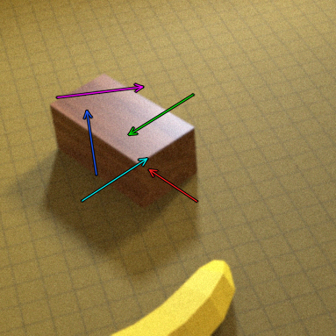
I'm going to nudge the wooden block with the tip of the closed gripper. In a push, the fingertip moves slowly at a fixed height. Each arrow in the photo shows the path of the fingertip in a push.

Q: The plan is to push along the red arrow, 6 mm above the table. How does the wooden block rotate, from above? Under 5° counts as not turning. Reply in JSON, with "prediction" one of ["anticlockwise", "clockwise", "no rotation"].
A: {"prediction": "no rotation"}
